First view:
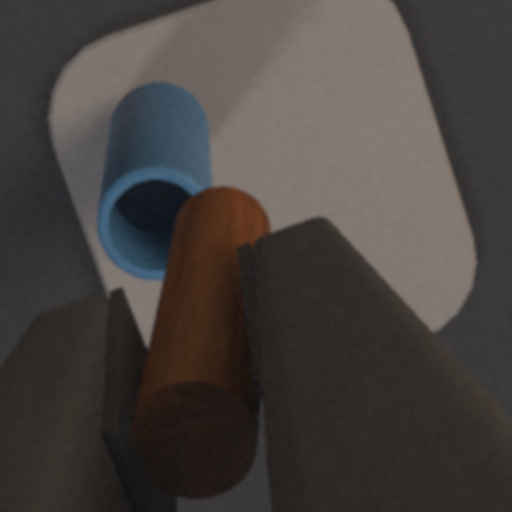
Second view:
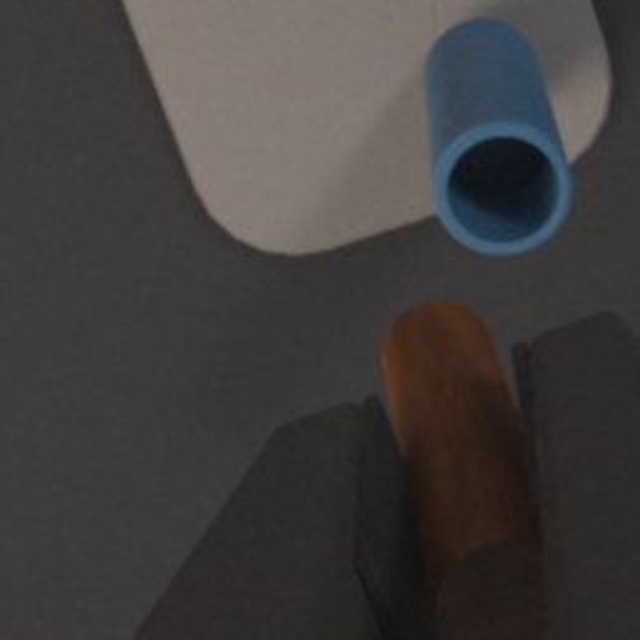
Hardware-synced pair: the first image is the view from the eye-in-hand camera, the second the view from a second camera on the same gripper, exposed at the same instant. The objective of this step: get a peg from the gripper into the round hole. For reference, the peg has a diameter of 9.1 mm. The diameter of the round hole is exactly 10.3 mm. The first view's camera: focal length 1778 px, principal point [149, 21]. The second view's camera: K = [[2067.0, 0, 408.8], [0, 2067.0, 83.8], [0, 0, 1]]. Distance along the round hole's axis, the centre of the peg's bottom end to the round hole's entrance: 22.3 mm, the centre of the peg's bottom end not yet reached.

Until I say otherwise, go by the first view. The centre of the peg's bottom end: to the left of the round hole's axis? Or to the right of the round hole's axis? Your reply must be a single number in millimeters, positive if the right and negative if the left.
6.7

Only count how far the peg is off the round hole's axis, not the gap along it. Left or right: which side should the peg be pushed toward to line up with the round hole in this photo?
left

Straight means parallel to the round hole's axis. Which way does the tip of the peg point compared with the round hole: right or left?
Right

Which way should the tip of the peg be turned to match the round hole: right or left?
Left

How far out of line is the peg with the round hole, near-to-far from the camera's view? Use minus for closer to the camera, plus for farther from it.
-6.3 mm

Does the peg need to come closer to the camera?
No.

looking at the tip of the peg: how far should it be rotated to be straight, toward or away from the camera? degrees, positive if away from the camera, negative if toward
+2°

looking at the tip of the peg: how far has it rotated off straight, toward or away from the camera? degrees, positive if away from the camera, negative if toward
-2°
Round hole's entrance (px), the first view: [156, 225]
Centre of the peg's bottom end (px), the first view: [223, 231]
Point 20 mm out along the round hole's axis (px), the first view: [153, 289]
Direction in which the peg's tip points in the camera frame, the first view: [0.09, -0.23, 0.97]
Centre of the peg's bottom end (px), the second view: [437, 353]
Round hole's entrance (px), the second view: [502, 190]
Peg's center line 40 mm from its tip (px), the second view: [502, 583]
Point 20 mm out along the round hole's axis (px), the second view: [516, 267]
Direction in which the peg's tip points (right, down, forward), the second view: [-0.09, -0.23, 0.97]
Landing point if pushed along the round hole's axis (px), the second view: [430, 258]
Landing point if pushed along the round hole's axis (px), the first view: [217, 166]
